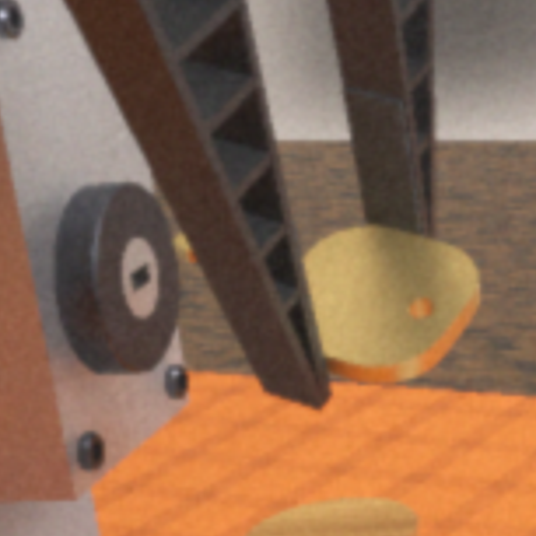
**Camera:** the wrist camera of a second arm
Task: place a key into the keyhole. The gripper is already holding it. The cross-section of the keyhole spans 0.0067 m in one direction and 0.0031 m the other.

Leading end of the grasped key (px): (178, 243)
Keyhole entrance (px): (140, 277)
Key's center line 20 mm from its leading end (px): (290, 277)
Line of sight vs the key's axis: 57°
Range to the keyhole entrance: 27.3 cm
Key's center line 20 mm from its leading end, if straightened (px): (304, 236)
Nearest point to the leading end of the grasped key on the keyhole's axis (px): (184, 275)
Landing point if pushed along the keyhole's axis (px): (133, 245)

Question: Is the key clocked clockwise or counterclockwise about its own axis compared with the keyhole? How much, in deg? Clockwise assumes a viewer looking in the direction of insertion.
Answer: Can't tell exactly from this view: somewhere between 1° counterclockwise and 41° counterclockwise. I'd look again from closer, or from another side.

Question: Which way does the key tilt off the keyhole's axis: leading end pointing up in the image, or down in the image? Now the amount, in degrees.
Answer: 17° up

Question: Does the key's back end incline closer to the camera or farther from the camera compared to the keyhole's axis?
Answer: Closer

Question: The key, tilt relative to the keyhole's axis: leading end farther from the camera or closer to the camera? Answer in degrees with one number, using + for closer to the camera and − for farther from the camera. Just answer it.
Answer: -11

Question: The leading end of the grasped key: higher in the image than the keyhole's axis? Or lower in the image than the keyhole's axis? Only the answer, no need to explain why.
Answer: Higher

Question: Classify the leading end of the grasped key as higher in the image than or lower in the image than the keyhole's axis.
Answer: Higher

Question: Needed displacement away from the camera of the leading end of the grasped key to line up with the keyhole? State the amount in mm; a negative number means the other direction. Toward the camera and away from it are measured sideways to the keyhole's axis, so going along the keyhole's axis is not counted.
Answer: 1.5

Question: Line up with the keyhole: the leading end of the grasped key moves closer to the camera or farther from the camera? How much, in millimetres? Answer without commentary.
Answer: 1.5 mm farther
